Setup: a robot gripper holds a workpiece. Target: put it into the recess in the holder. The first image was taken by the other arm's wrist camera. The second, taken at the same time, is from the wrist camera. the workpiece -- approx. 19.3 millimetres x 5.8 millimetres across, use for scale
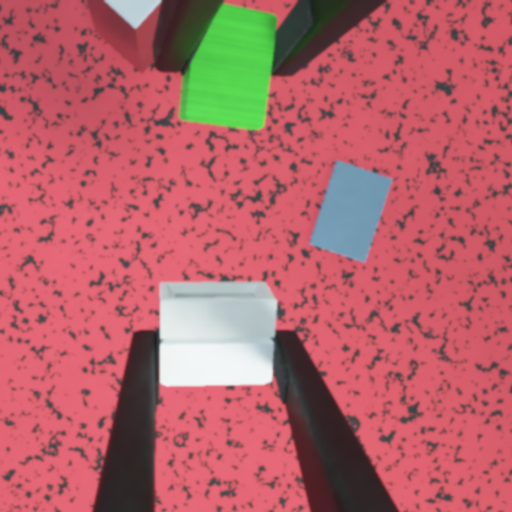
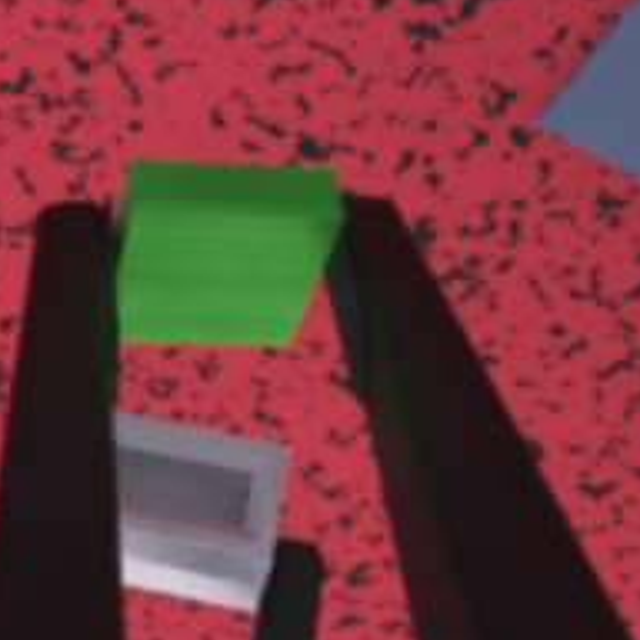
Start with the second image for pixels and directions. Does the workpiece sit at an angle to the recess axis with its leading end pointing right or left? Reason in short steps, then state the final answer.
Leading end at [192, 322]
20 mm back along its center line: [228, 214]
If it were straight, that would be at [205, 227]
The difference has a component of 21.2 px right
At about 10.81 px/mm, that's 21.2 / 10.81 = 2.0 mm
Its back end leans asin(2.0 / 20) = 6° that way, so its leading end points left
Final answer: left

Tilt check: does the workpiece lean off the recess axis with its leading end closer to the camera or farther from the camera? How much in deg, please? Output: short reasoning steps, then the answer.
If it were straight, the workpiece would be seen about 26° from end-on
It's seen about 32° from end-on
Its back end leans 32 - 26 = 6° farther from the camera, so its leading end points closer to the camera
Final answer: closer, 6 degrees

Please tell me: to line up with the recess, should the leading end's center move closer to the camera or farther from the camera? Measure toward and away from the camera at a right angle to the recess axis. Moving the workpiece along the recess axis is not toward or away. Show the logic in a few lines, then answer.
The second image: leading end at [192, 322], recess at [168, 477]
The first image: leading end at [221, 125], recess at [215, 290]
Let g be the gap along the axis, d the offset away from the second image's camera, and s the offset to the right in the second image
s ≈ 0.3 mm
In the second image it looks 15.9 mm out along the axis: 0.35 g + 0.94 d = 15.9
In the first image it looks 38.8 mm out along the axis: 0.95 g + 0.3 d + 0.06 s = 38.8
Solving: g = 40.2 mm, d = 1.9 mm
Final answer: closer

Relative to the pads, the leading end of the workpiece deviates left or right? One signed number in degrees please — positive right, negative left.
-6

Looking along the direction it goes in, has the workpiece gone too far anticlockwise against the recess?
Yes

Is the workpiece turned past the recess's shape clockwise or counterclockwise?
counterclockwise
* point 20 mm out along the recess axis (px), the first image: [218, 212]
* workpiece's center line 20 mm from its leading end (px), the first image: [231, 32]
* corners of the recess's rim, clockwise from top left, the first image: [174, 286], [253, 285], [258, 294], [176, 294]
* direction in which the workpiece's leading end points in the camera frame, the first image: [-0.10, 0.96, 0.25]
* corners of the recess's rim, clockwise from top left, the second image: [93, 434], [255, 467], [245, 522], [81, 488]
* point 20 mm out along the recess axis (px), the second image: [176, 415]
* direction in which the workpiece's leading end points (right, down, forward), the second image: [-0.14, 0.59, 0.79]
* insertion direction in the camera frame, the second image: [-0.03, 0.53, 0.85]
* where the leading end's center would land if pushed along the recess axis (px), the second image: [173, 461]
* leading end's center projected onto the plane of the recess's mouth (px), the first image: [215, 287]
